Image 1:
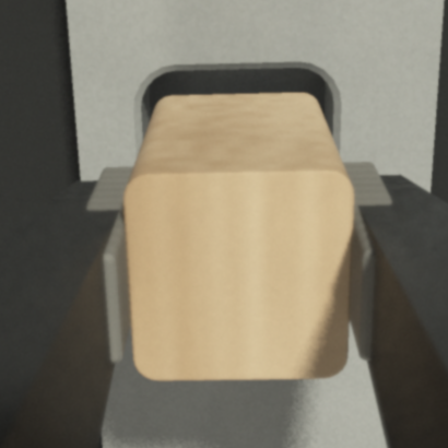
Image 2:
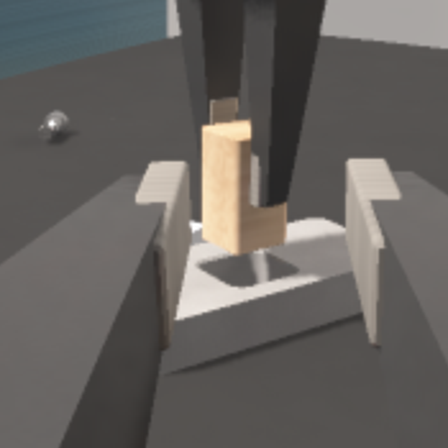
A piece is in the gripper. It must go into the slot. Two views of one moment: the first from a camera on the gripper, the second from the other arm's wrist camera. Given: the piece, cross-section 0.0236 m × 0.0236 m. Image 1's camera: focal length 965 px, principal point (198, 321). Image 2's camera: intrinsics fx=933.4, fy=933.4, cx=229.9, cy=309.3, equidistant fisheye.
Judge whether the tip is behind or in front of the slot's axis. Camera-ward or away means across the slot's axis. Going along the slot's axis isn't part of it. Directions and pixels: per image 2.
in front
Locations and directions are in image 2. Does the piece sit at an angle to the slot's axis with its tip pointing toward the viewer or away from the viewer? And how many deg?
0°
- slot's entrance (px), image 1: (237, 166)
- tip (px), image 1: (237, 175)
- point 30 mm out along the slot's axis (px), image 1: (238, 227)
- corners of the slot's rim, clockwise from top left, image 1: (138, 72), (335, 67), (330, 254), (148, 257)
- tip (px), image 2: (243, 239)
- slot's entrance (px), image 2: (247, 267)
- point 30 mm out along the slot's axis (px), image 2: (248, 190)
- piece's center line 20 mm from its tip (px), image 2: (244, 188)
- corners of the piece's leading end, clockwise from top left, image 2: (199, 236), (251, 224), (288, 242), (236, 256)
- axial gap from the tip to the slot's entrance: 11 mm
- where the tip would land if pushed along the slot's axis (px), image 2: (243, 268)
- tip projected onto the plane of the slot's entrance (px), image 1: (237, 156)
